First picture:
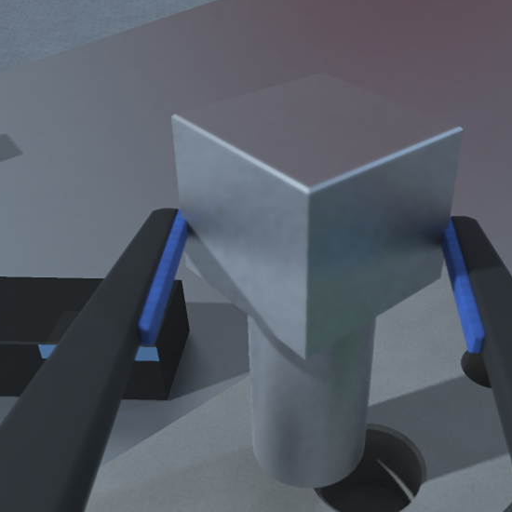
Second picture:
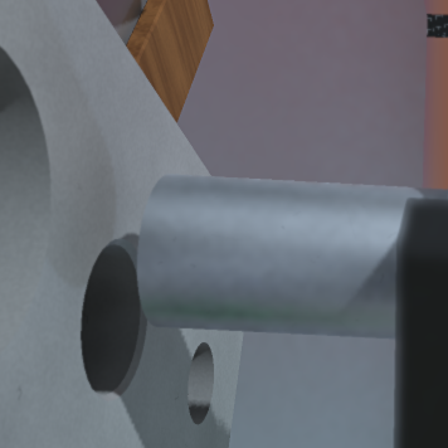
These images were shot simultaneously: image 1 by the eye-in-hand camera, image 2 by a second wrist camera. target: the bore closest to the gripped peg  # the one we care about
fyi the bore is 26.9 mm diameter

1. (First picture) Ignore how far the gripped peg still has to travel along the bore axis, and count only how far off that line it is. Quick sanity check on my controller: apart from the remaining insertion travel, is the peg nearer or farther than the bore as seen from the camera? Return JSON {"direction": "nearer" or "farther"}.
{"direction": "nearer"}
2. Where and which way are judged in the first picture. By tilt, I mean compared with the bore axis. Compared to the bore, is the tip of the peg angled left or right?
Left.
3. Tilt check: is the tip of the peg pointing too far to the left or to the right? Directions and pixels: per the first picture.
left
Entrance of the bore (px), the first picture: (367, 468)
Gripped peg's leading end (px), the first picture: (308, 440)
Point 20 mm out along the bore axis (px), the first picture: (369, 411)
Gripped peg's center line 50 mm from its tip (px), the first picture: (313, 270)
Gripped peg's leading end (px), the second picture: (165, 250)
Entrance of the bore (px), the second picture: (117, 318)
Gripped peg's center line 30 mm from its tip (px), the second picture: (338, 259)
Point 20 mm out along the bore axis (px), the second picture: (228, 320)
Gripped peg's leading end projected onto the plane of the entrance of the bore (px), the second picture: (103, 249)
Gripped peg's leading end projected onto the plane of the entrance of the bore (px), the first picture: (310, 470)
